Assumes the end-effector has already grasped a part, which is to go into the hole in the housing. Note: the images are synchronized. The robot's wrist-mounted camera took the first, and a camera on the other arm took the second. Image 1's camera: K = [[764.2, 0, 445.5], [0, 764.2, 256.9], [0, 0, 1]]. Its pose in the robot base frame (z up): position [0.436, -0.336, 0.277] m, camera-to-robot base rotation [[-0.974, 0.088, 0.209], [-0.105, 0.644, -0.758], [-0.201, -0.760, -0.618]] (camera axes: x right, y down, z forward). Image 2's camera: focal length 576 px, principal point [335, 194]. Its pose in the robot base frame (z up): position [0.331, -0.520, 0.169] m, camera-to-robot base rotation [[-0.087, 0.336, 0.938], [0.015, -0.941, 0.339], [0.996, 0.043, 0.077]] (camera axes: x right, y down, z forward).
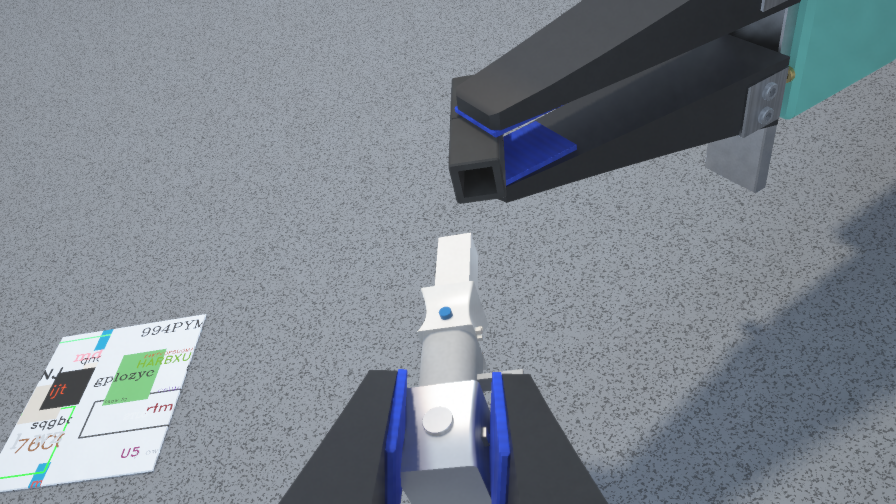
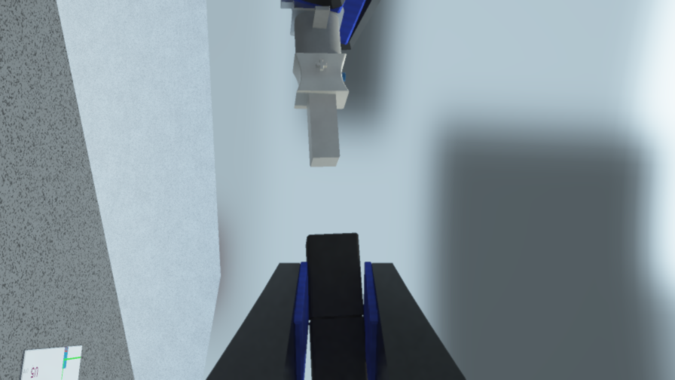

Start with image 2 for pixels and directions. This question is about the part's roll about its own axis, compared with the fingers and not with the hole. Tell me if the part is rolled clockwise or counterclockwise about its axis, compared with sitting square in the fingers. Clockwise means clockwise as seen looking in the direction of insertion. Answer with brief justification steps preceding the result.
Across its tip, its midline runs from [311, 162] to [338, 162]
Square in the fingers, that would run from [311, 163] to [338, 160]
So it's rolled about 15° counterclockwise
Answer: counterclockwise

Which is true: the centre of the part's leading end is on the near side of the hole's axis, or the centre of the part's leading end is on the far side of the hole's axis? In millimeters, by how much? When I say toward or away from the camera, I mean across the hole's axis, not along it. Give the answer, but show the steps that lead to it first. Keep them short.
Image 2: tip at [324, 162], hole at [331, 238]
Image 1: tip at [458, 246], hole at [477, 182]
Let g be the gap along the axis, d the offset away from image 2's camera, and s the offset to the right in image 2
s ≈ -0.5 mm
In image 2 it looks 19.5 mm out along the axis: 0.98 g - 0.2 d = 19.5
In image 1 it looks -4.2 mm across the axis (right is positive): -1.0 d - 0.08 s = -4.2
Solving: g = 20.8 mm, d = 4.2 mm
Answer: far side, 4.2 mm

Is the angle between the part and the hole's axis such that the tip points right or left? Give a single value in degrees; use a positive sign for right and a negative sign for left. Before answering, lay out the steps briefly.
Tip at [324, 162]
30 mm back along its center line: [318, 58]
If it were straight, that would be at [318, 57]
The difference has a component of 0.5 px left
At about 3.68 px/mm, that's 0.5 / 3.68 = 0.1 mm
Its rear end leans asin(0.1 / 30) = 0° that way
Answer: 0

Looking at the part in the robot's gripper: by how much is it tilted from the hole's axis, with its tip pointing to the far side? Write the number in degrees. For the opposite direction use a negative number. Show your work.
Tip at [324, 162]
30 mm back along its center line: [318, 58]
If it were straight, that would be at [318, 57]
The difference has a component of 1.3 px to the far side
At about 1.83 px/mm, that's 1.3 / 1.83 = 0.7 mm
Its rear end leans asin(0.7 / 30) = 1° that way, so its tip points to the near side
Answer: -1
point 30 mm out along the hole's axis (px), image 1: [478, 273]
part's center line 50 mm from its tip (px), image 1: [447, 451]
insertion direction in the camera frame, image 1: [0.02, -0.69, 0.72]
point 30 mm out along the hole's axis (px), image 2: [324, 122]
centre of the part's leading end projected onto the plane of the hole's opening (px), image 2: [329, 241]
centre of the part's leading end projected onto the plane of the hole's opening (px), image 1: [459, 185]

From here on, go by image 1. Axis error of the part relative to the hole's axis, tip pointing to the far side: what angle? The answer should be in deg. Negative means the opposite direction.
0
